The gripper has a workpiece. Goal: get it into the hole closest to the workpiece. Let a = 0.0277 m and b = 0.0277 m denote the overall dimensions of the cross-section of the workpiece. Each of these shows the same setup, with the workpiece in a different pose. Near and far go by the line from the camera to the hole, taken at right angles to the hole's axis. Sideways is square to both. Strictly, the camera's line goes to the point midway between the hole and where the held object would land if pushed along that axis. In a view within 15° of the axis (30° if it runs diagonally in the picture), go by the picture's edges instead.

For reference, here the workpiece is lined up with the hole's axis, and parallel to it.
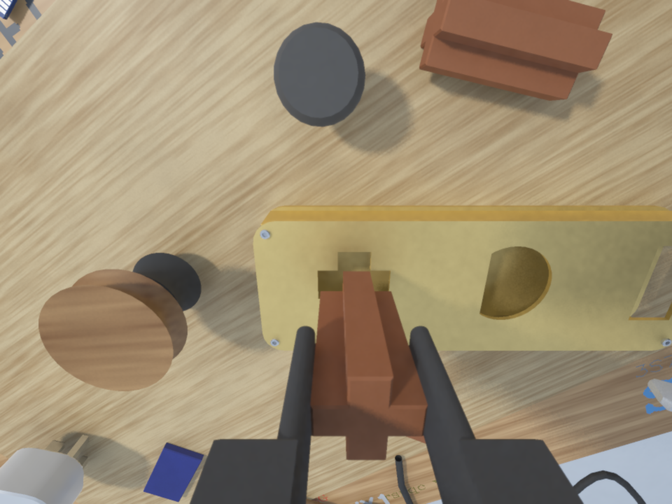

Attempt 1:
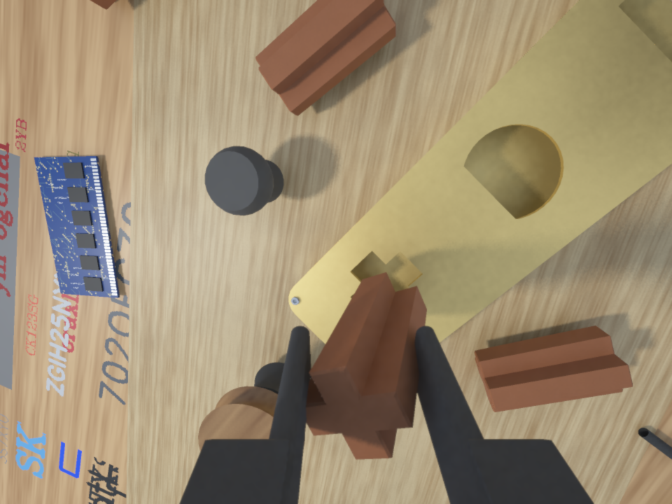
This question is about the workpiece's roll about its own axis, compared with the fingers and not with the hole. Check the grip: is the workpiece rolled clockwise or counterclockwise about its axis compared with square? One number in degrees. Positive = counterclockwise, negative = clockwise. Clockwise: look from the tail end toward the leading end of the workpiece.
26

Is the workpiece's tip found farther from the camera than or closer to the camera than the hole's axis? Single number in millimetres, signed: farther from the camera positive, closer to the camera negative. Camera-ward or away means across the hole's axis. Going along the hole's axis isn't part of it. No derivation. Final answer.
2

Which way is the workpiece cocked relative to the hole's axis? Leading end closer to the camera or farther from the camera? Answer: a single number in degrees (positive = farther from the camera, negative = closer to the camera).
-9

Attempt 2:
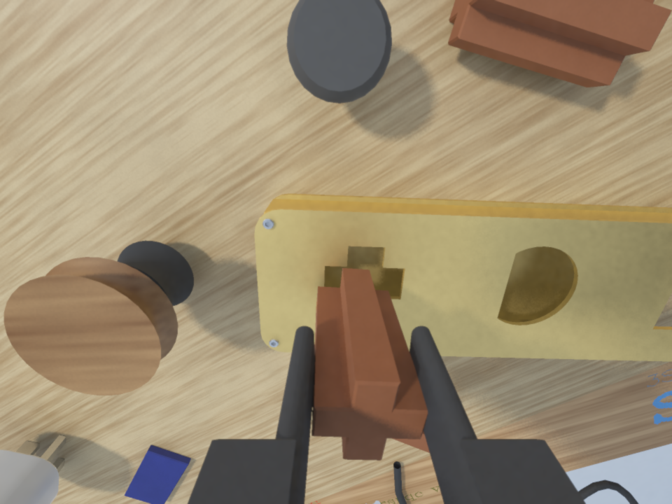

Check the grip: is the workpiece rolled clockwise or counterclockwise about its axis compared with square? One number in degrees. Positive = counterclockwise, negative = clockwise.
-5

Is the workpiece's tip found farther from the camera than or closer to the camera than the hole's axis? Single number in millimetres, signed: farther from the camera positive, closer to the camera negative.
5

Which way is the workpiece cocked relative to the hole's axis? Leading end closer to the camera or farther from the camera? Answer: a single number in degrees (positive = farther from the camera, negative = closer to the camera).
-2

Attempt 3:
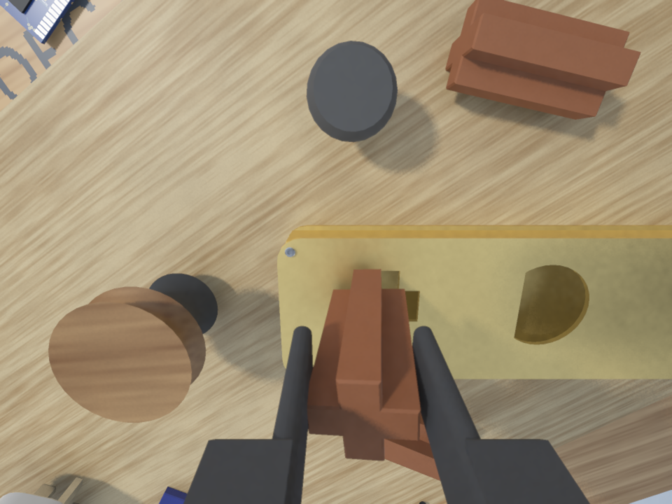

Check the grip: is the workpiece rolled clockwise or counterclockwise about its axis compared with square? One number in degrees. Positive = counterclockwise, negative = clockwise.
5

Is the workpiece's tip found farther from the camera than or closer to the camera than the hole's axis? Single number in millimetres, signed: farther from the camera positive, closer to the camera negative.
-7

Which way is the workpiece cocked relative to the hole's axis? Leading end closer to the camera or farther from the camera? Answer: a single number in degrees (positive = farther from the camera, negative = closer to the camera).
-6

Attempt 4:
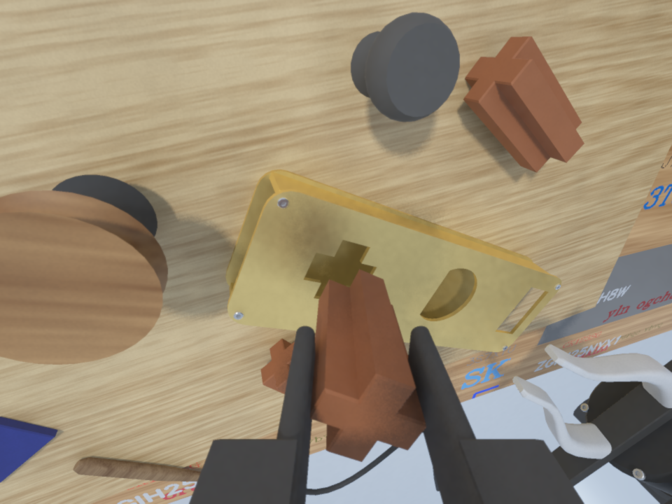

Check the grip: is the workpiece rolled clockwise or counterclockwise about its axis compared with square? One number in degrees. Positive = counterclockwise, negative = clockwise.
-25

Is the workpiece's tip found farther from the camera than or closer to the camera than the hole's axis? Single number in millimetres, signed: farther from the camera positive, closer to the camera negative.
0

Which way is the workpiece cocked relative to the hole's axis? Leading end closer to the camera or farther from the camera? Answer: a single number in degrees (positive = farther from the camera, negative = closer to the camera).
17

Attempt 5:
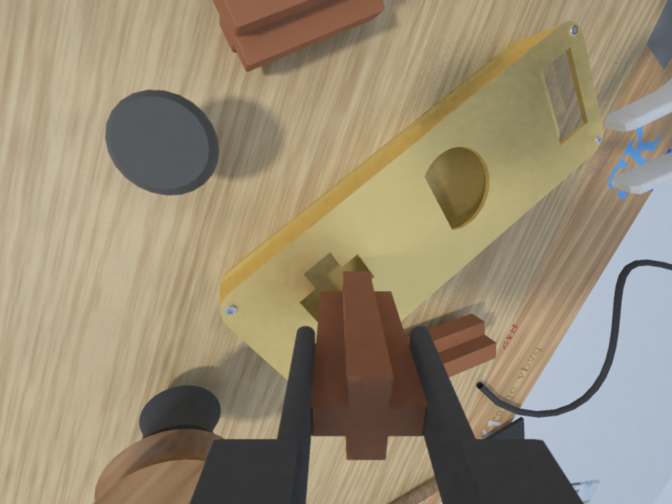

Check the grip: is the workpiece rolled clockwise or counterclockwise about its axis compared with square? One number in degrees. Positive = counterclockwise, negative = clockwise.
0

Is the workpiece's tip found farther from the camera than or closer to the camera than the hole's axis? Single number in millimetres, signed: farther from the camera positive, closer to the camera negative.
3

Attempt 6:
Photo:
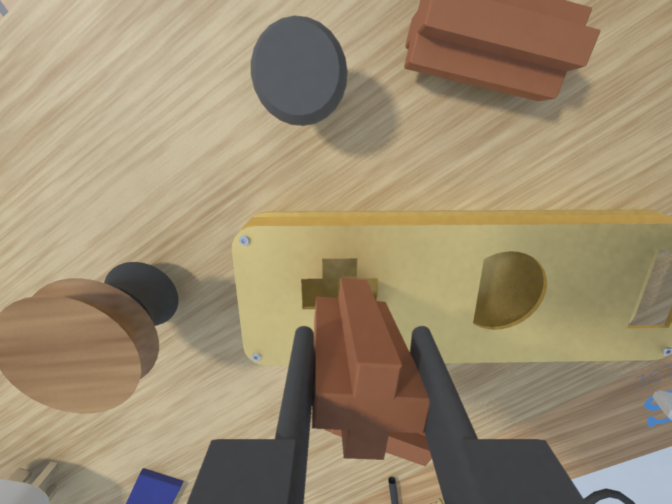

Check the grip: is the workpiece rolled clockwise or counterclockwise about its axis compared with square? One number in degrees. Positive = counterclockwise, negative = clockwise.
-6

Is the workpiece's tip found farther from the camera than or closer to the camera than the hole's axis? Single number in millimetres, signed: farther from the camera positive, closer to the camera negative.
5

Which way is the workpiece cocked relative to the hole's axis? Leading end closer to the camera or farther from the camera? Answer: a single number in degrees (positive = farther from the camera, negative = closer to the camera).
4
